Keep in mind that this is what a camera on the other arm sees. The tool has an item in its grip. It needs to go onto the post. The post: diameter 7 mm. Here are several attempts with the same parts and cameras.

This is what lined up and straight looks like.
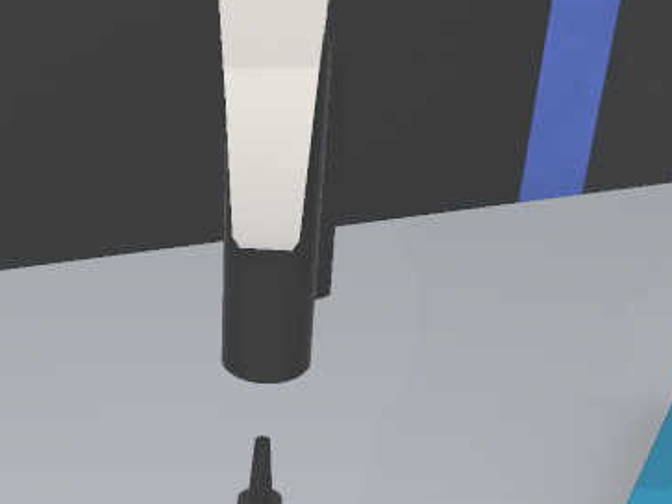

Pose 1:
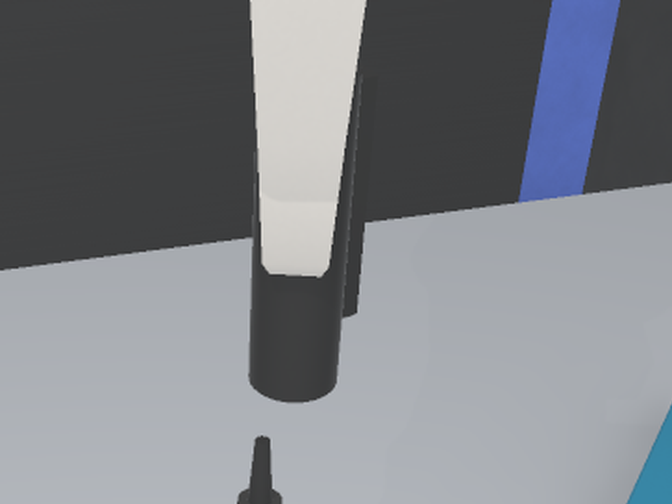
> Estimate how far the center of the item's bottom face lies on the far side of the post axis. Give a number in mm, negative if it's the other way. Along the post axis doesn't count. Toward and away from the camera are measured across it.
0
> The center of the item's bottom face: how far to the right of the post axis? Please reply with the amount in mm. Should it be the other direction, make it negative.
4

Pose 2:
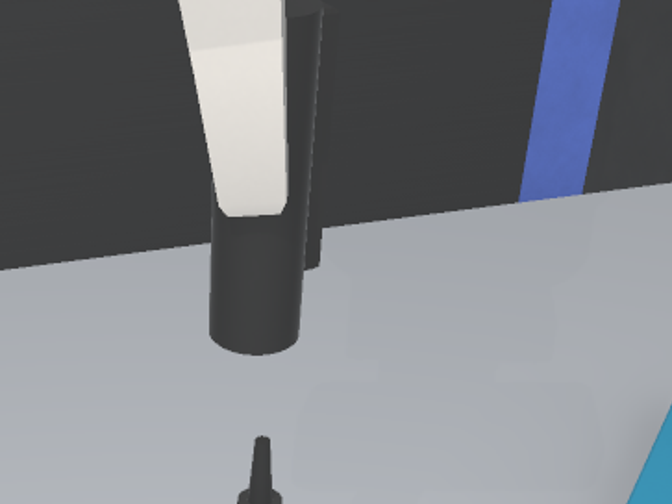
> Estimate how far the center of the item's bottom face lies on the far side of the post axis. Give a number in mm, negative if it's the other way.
0
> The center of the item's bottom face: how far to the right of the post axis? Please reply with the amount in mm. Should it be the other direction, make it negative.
-2

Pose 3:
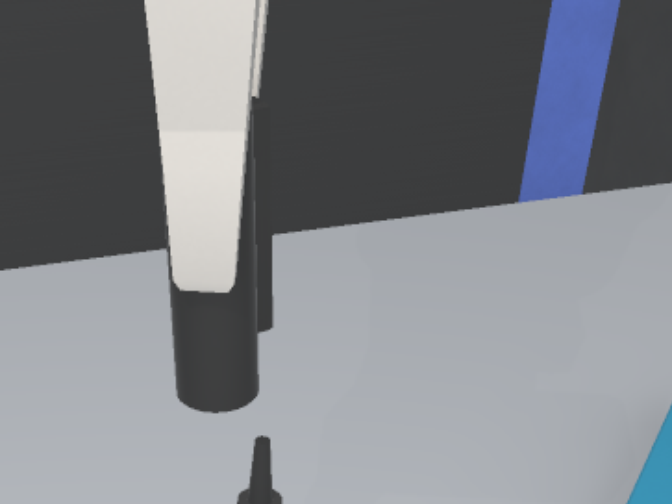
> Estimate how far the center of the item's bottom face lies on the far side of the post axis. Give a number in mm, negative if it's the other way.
9
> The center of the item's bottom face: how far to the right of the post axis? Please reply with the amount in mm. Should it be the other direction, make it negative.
-6

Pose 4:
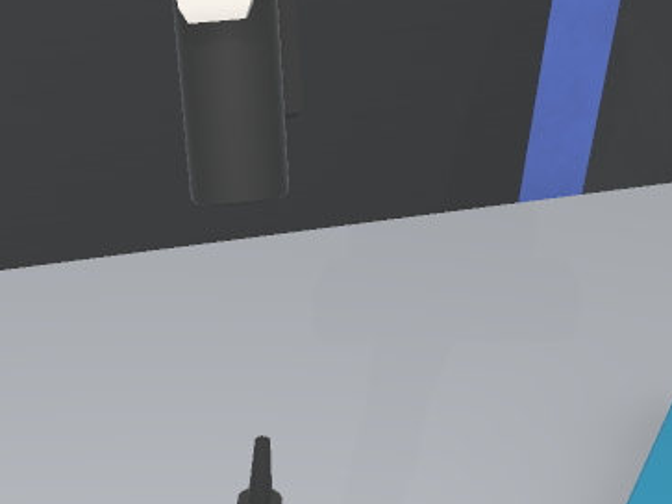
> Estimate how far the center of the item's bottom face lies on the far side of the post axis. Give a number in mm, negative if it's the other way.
-2
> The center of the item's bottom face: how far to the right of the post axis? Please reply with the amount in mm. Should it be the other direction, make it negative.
-4

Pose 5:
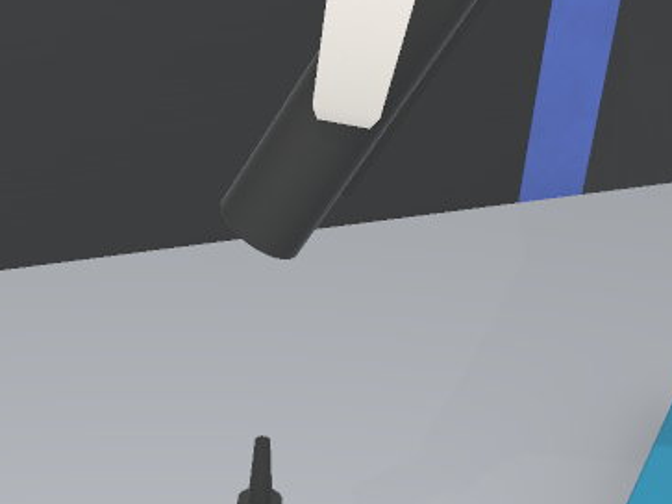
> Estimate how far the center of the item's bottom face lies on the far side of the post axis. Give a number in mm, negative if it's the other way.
6
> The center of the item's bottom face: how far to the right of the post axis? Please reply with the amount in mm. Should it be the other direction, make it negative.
-2

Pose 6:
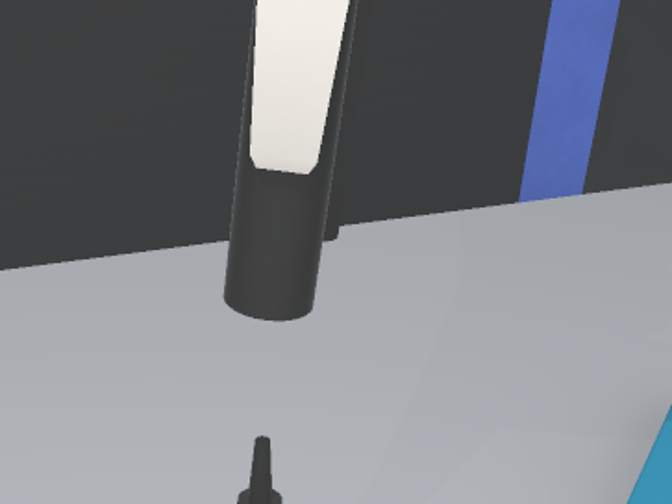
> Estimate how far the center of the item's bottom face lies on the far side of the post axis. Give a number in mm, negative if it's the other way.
2

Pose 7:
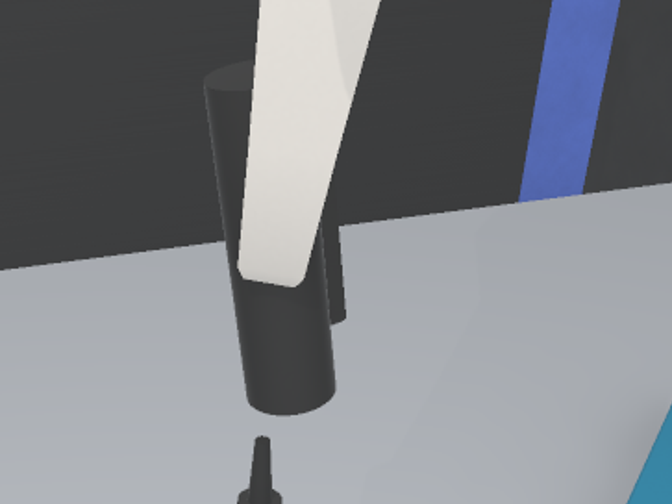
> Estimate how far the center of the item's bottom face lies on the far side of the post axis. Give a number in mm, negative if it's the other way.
-4
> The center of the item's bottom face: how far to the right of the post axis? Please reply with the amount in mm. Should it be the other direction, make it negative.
3
